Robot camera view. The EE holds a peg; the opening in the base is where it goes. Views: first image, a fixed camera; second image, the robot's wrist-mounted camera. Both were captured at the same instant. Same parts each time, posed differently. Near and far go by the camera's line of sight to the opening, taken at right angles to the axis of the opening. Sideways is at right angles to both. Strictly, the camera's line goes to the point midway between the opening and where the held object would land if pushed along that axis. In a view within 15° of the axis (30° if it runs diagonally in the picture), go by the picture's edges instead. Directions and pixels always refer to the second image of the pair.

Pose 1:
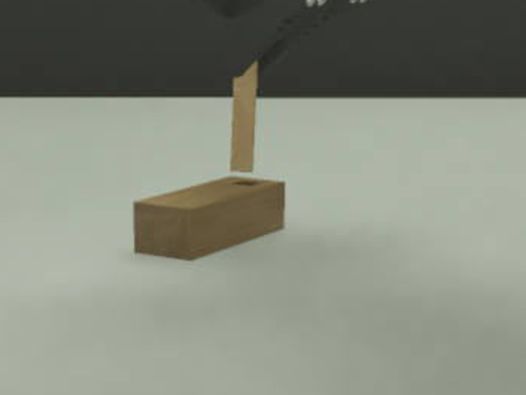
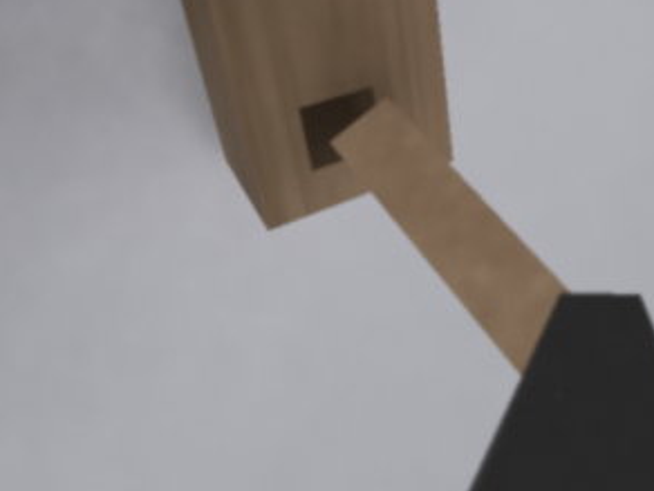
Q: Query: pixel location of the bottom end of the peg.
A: (374, 137)

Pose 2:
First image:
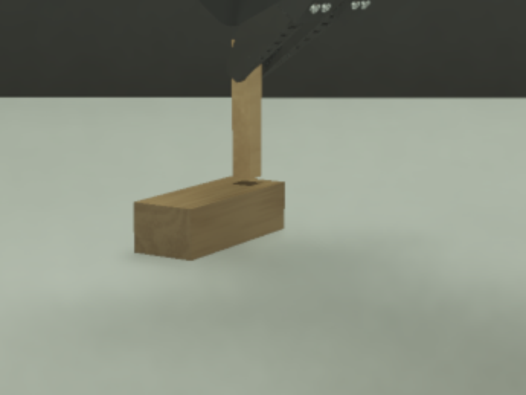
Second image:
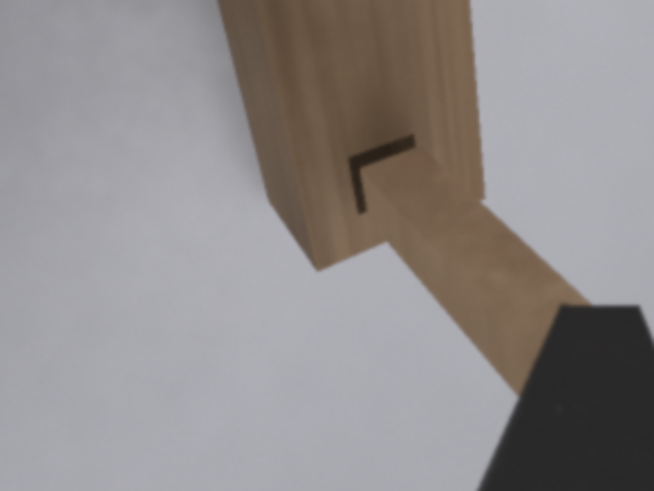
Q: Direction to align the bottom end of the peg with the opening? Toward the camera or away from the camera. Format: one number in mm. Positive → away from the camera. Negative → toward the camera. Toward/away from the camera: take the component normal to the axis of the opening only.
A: 0.0
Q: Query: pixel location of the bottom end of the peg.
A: (394, 183)

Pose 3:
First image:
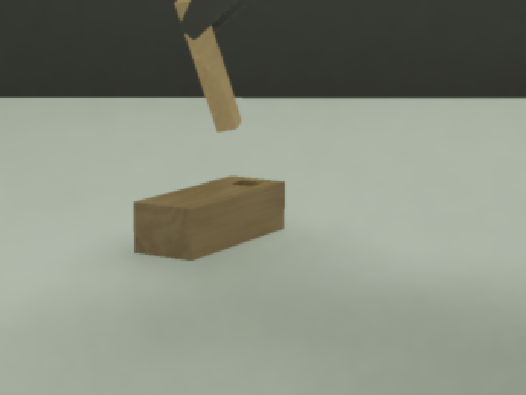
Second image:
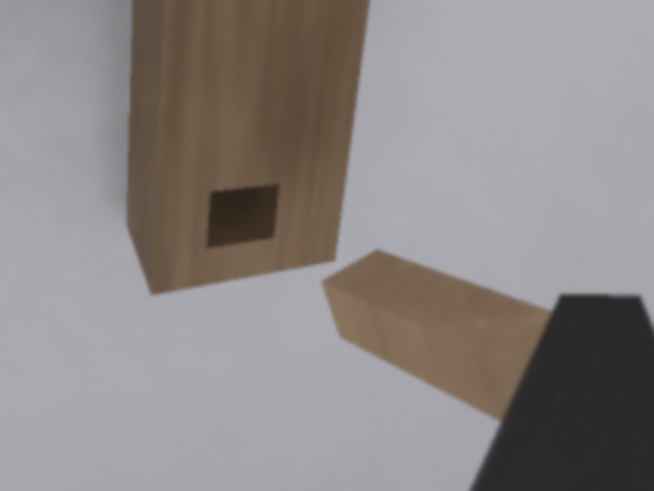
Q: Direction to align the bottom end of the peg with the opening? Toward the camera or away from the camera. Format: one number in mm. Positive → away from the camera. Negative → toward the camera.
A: -4.1
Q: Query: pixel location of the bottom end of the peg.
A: (358, 292)
